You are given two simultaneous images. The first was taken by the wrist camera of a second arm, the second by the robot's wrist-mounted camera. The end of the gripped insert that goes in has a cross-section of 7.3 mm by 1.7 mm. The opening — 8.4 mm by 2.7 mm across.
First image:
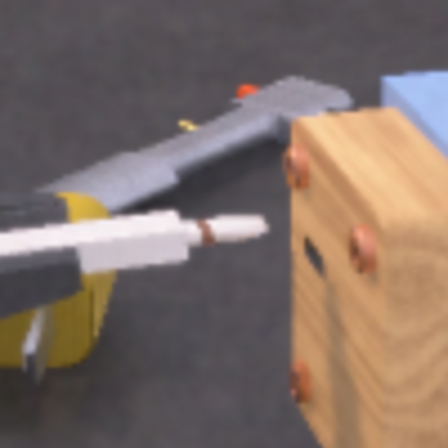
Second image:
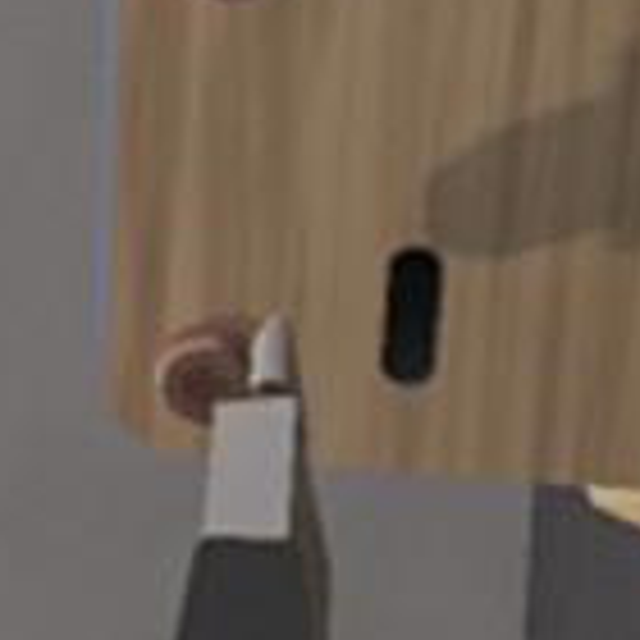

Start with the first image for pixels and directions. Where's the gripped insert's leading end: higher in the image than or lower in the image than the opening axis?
Higher
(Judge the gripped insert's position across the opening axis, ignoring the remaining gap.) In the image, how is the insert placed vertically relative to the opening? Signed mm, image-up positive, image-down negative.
+4.6 mm
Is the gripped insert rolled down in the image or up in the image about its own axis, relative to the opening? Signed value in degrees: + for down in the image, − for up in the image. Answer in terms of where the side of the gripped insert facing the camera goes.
-12
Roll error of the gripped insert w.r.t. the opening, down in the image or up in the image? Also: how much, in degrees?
Up, 12°
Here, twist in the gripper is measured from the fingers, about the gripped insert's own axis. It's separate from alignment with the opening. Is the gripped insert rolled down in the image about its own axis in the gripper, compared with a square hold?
No
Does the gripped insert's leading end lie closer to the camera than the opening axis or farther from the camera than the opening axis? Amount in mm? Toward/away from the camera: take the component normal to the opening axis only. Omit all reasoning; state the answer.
Closer, 4.7 mm
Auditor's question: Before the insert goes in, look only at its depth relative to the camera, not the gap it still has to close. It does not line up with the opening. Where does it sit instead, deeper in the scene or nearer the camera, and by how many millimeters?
Nearer the camera, 4.7 mm
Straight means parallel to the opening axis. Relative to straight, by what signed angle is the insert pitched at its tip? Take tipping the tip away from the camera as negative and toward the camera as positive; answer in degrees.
+6°
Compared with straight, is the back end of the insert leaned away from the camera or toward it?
Away from the camera
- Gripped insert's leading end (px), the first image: [263, 225]
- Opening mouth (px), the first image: [314, 257]
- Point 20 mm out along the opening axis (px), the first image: [152, 278]
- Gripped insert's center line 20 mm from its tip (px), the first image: [94, 245]
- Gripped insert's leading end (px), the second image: [284, 348]
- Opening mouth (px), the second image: [412, 316]
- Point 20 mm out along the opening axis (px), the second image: [394, 572]
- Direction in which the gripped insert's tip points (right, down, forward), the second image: [0.02, -0.48, 0.87]
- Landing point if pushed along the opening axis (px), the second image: [295, 268]
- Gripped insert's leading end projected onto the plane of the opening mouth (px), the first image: [319, 218]
